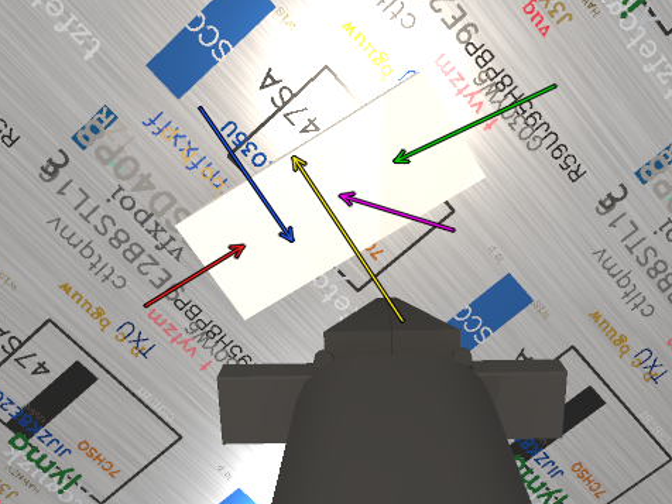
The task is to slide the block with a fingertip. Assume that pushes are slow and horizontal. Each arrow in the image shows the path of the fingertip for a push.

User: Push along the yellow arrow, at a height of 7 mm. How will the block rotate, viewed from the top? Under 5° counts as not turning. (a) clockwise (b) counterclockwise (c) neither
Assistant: a
